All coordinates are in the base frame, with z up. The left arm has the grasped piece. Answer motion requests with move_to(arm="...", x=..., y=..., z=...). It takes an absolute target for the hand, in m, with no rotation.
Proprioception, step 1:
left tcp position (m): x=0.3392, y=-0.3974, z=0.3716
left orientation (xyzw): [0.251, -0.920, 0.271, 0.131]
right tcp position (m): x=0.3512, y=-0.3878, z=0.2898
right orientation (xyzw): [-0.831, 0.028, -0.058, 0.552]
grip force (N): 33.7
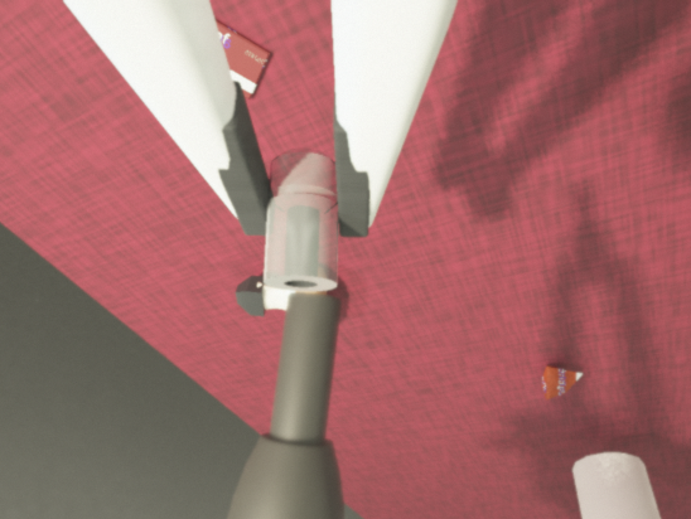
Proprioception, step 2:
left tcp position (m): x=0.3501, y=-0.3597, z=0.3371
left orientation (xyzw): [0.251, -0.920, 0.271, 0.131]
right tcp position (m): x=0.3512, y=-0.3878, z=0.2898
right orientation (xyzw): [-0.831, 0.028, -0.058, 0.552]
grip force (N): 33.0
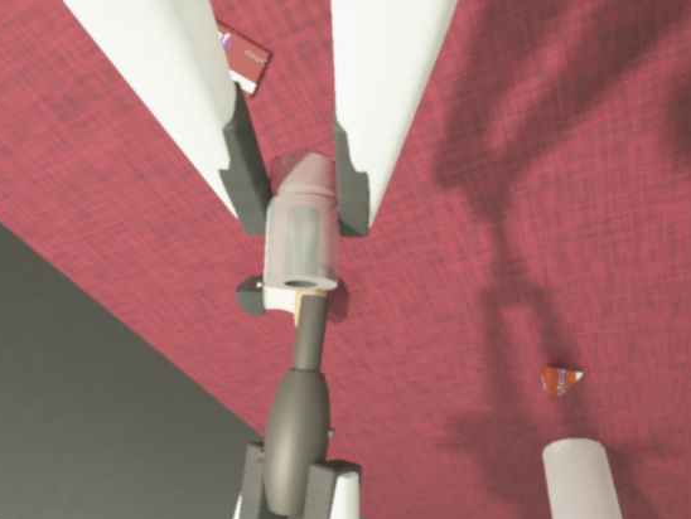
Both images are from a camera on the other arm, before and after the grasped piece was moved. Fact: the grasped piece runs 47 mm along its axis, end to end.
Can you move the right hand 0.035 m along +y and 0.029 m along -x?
move_to(arm="right", x=0.3222, y=-0.3528, z=0.2898)
